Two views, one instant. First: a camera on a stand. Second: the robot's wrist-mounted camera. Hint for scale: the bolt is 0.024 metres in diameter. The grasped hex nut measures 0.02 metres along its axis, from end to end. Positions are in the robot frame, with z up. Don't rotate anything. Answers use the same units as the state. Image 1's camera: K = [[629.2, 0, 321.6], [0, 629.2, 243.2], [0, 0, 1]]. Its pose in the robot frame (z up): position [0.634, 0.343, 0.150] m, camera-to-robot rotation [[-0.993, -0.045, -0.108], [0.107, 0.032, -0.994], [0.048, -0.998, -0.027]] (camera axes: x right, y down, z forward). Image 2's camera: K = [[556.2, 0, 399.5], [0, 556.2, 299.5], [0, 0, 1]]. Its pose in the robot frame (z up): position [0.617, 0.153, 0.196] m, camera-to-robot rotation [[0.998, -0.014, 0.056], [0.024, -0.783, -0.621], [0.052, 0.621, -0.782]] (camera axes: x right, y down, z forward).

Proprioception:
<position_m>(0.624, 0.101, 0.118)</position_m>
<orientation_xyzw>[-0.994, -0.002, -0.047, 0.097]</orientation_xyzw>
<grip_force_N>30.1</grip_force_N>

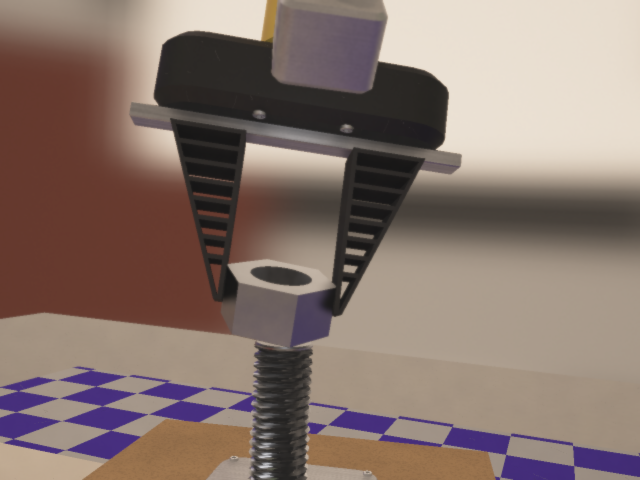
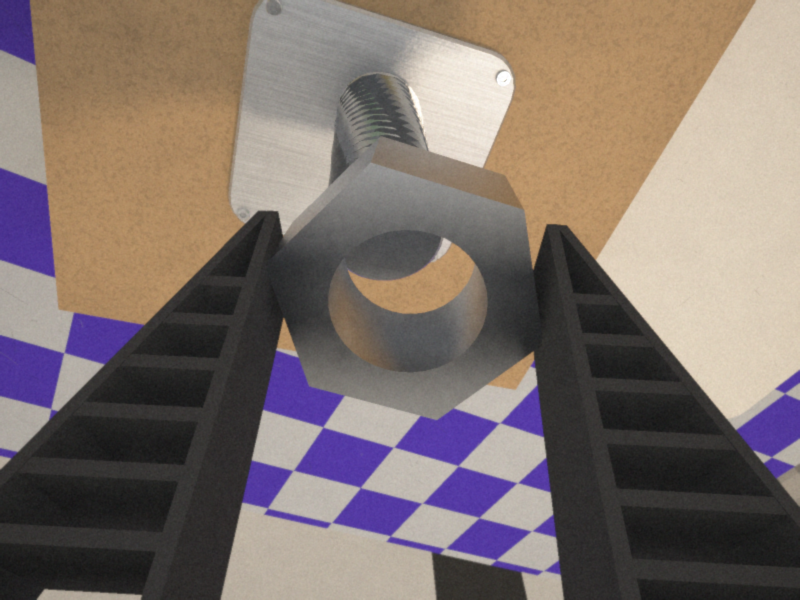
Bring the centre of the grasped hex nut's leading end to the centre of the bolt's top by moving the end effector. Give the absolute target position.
(0.620, 0.102, 0.112)
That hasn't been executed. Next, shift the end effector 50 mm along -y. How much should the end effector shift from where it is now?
(0.000, -0.050, 0.000)
